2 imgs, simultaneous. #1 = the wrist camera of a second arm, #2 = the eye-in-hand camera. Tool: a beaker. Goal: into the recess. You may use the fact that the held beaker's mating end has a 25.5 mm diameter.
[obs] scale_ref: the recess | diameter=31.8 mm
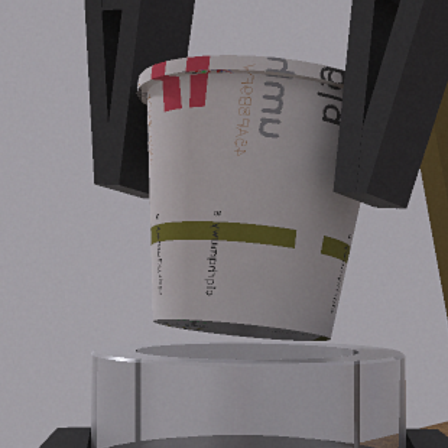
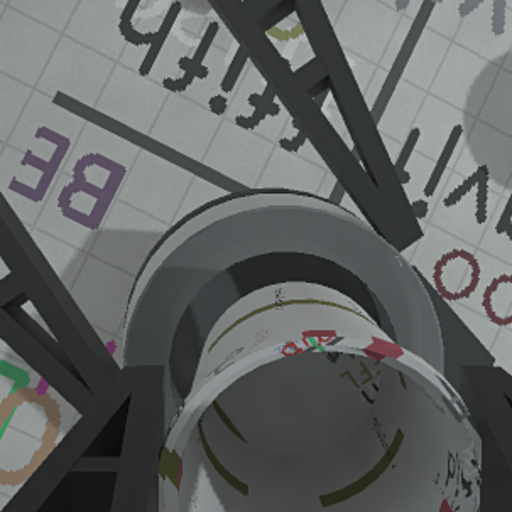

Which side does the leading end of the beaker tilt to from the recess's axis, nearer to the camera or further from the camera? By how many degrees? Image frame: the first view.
nearer, 7°
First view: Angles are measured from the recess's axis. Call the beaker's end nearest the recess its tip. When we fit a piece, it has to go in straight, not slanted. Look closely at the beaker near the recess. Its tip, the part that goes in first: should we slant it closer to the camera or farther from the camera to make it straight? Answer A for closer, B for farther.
B
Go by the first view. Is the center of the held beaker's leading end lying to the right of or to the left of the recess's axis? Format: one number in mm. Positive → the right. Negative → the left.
-0.7
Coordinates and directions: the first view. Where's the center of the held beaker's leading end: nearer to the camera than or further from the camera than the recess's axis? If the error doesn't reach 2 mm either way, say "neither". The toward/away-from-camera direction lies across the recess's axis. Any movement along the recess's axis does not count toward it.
neither
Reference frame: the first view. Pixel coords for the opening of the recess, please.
[246, 350]
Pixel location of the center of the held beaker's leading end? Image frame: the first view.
[241, 330]
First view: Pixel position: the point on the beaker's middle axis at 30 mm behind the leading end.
[260, 127]
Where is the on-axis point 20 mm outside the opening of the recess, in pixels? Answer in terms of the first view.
[246, 210]
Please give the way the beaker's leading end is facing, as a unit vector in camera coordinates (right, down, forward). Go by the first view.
[-0.11, 0.98, -0.18]
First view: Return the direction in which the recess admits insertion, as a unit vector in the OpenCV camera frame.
[0.00, 1.00, -0.06]
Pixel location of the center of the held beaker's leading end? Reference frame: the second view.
[293, 371]
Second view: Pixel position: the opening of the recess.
[284, 366]
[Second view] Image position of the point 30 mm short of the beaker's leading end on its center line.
[317, 473]
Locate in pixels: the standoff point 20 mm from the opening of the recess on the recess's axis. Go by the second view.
[301, 404]
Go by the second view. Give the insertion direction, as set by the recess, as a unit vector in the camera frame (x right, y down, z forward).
[-0.07, -0.04, 1.00]
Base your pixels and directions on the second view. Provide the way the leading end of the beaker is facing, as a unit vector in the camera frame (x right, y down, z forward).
[-0.06, -0.20, 0.98]
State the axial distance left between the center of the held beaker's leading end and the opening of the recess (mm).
2.8 mm
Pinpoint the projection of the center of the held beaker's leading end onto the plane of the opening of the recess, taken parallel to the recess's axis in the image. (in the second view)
[291, 366]
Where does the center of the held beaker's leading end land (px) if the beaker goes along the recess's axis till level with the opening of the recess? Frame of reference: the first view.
[241, 350]
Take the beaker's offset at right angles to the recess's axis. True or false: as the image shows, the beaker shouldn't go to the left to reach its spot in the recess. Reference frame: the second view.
False
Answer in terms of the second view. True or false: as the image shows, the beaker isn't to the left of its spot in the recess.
True
